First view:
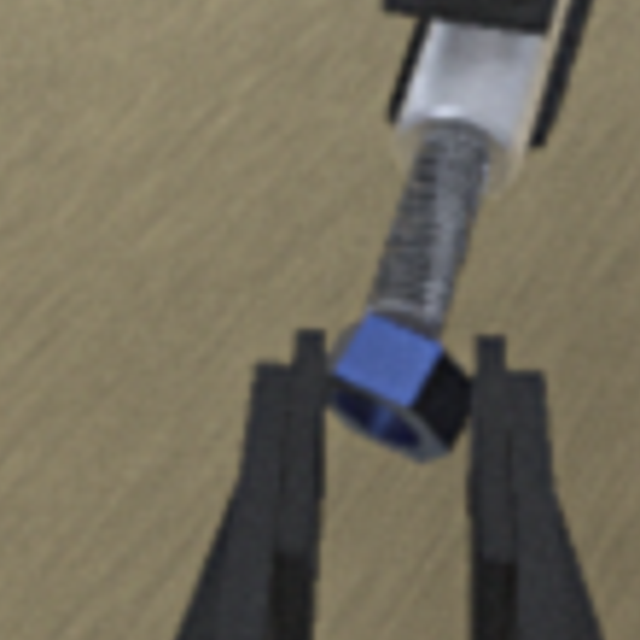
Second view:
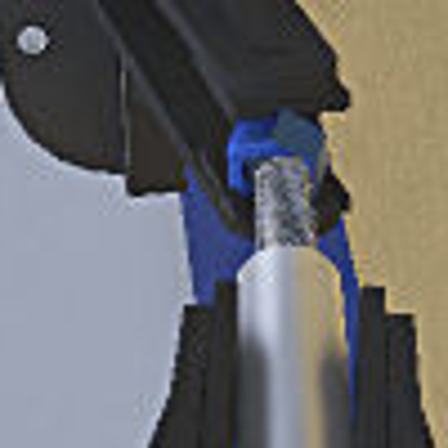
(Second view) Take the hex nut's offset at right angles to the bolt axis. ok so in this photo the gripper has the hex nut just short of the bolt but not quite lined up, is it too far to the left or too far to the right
too far to the left
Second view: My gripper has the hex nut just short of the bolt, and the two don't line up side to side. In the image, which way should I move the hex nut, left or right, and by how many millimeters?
Right, 1.3 mm
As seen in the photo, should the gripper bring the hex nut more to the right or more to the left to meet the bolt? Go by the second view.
It should bring it more to the right.
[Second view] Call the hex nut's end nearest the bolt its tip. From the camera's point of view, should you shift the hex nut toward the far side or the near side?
The near side
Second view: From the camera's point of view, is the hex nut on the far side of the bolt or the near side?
The far side
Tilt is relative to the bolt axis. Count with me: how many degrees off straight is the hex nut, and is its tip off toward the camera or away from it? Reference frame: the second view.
15.0 degrees, away from the camera.
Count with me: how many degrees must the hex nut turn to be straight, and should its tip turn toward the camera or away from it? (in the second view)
15.0 degrees, toward the camera.
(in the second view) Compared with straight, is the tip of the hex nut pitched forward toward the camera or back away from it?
The tip is pitched back away from the camera.
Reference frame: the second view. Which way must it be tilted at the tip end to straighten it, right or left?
right
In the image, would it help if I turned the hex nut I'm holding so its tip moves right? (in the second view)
Yes
